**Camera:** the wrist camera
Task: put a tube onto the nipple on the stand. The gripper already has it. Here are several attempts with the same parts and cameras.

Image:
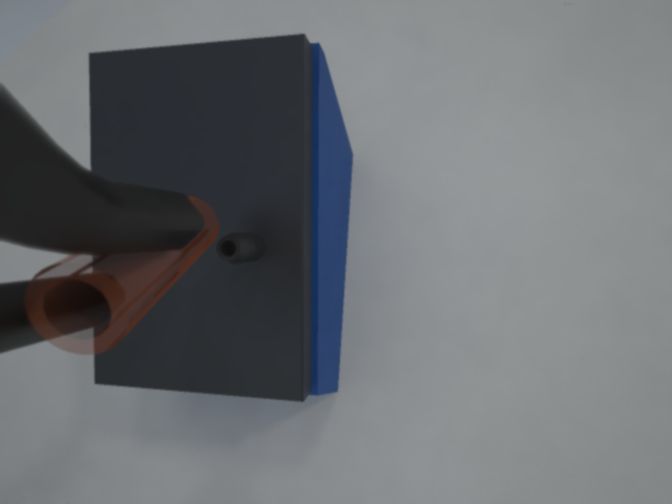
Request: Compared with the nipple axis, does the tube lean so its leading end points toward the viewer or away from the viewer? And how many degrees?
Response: away, 12°

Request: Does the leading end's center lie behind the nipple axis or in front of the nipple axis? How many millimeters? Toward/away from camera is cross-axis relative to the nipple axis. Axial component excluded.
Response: behind, 5.9 mm
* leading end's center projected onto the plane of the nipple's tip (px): (204, 224)

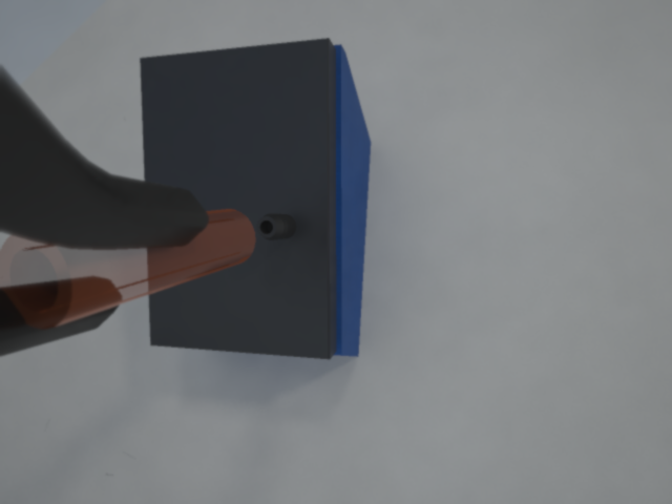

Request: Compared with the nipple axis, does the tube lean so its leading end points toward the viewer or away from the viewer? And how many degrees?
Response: toward, 5°

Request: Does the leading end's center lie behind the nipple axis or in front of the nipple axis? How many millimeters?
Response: in front, 1.3 mm
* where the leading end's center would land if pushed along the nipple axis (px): (271, 233)

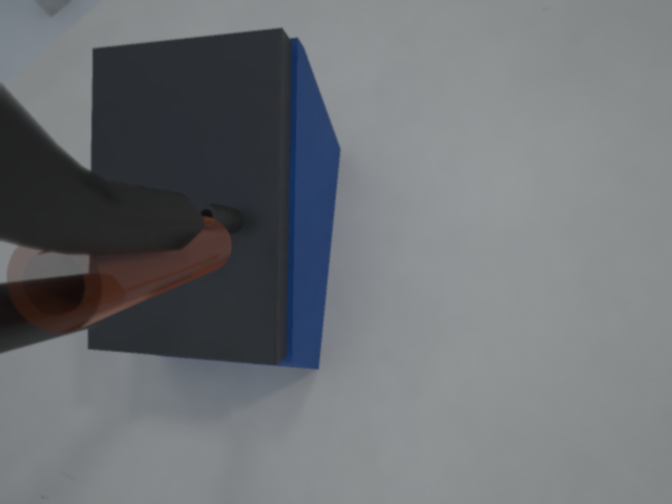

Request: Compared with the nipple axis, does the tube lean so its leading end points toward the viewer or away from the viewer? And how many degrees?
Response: away, 8°

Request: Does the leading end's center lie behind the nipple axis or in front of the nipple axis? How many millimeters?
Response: in front, 7.8 mm
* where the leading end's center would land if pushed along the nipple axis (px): (231, 245)

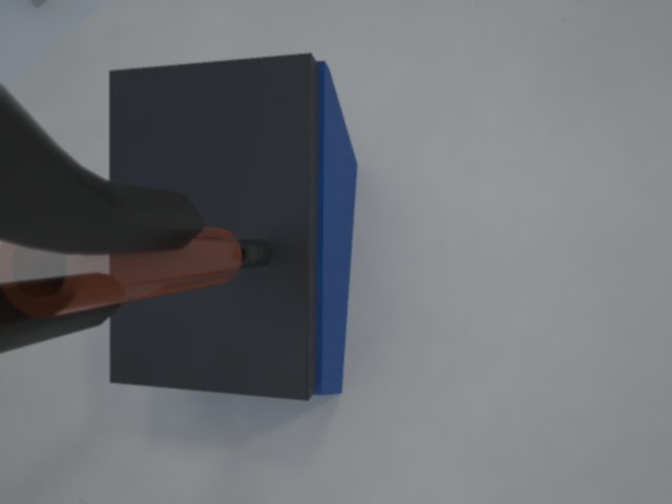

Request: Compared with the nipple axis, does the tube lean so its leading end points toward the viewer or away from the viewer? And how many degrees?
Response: 0°

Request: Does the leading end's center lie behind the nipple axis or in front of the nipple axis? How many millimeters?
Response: behind, 0.1 mm
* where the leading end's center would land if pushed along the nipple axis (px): (237, 254)

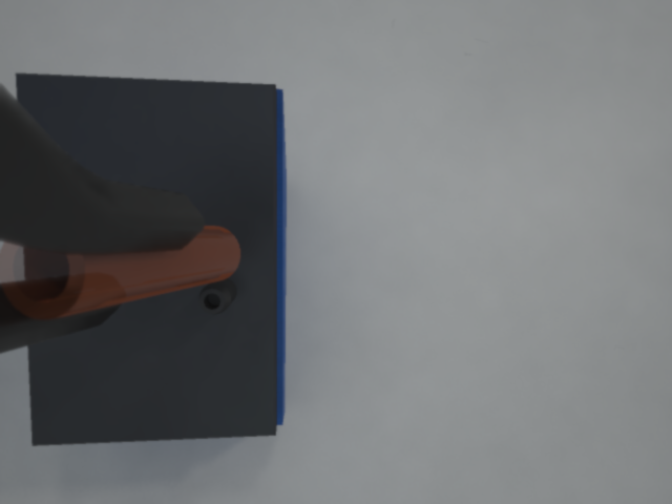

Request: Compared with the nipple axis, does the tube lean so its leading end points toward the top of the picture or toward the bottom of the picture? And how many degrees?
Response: down, 2°

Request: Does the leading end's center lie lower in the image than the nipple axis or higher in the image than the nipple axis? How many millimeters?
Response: higher, 11.4 mm
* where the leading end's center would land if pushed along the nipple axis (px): (218, 252)

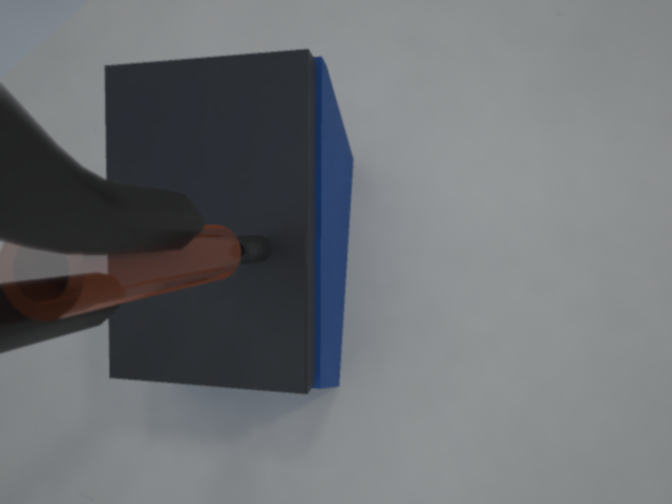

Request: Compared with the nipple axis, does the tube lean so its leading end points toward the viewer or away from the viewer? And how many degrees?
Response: 0°

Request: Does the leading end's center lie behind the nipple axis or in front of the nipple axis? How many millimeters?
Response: 0.0 mm
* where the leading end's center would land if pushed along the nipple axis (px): (237, 250)

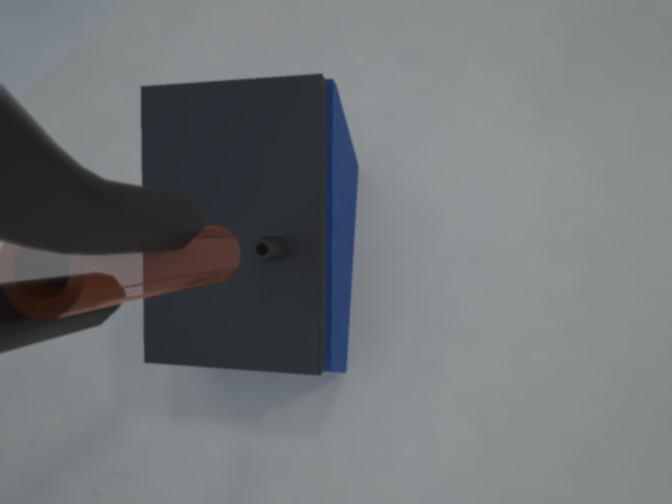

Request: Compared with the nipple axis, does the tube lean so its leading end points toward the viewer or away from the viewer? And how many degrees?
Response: 0°

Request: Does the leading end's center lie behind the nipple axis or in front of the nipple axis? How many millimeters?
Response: 0.0 mm
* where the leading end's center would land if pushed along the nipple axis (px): (262, 249)
